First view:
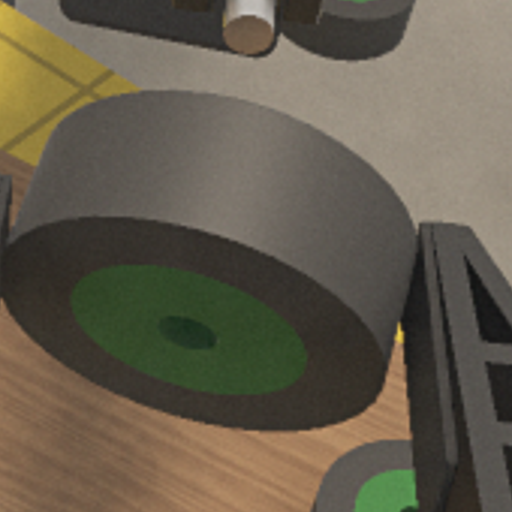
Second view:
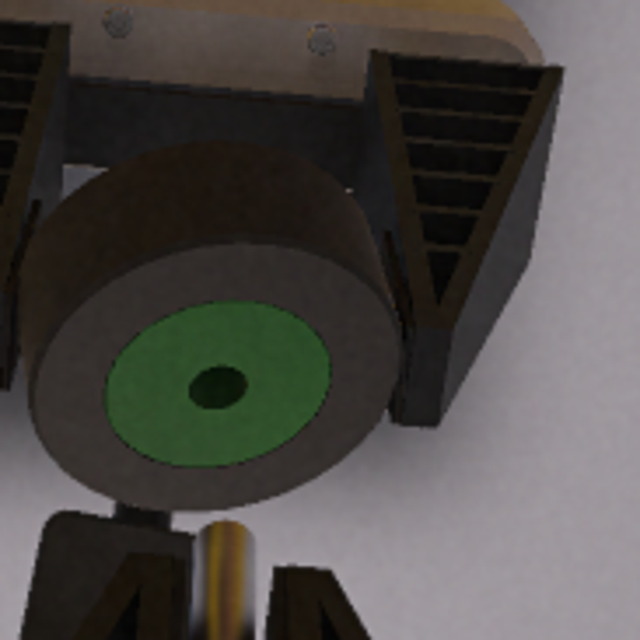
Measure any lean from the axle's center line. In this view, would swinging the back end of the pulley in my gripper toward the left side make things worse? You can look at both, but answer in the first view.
Yes
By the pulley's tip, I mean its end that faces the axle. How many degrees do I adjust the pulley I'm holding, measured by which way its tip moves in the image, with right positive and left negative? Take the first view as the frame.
-12.2°
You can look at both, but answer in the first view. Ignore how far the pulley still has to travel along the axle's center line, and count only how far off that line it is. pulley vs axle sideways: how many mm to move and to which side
1.4 mm, right
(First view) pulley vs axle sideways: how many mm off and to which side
1.4 mm, left
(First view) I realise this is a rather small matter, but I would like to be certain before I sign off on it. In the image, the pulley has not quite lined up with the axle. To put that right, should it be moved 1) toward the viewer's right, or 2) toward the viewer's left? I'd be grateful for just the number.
1
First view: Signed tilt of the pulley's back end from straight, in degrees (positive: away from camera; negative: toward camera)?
+11.7°
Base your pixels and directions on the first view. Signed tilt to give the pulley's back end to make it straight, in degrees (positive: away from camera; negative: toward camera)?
-11.7°
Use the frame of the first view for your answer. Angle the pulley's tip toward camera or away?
away
